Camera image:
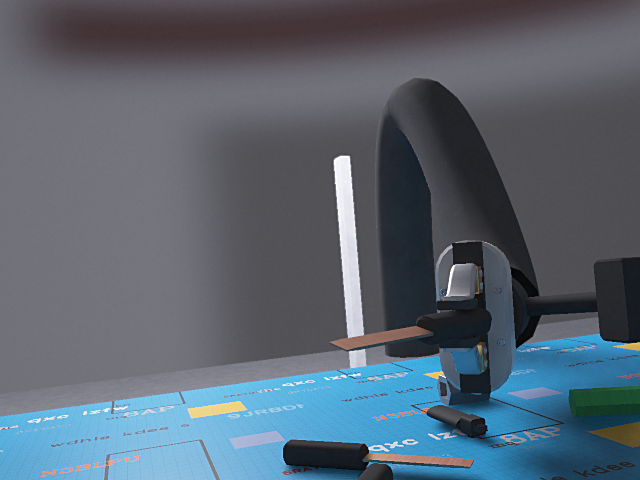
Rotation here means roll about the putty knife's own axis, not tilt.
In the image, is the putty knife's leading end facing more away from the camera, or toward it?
Toward
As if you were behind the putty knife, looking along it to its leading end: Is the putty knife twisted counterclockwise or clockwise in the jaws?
Counterclockwise
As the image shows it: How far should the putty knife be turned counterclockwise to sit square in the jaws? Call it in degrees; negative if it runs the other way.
15
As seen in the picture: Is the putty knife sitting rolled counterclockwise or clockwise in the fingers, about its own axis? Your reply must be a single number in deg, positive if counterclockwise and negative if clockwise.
-15
